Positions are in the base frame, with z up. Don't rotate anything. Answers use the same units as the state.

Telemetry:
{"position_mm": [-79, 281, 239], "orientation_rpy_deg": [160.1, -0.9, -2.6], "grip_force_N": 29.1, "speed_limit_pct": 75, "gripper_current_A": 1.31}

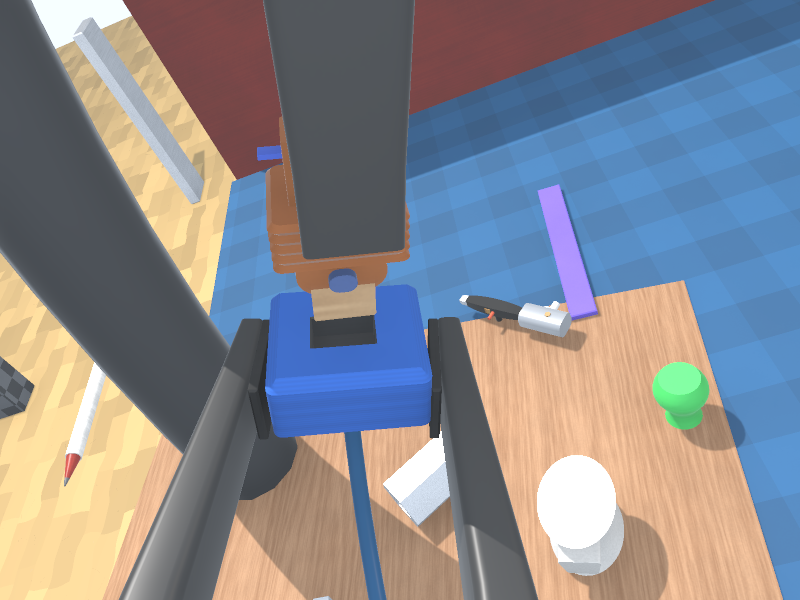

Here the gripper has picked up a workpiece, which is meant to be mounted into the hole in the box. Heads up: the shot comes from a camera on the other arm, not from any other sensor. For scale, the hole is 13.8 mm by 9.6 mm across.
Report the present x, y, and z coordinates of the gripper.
[-79, 281, 239]
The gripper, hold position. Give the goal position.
[-79, 281, 239]
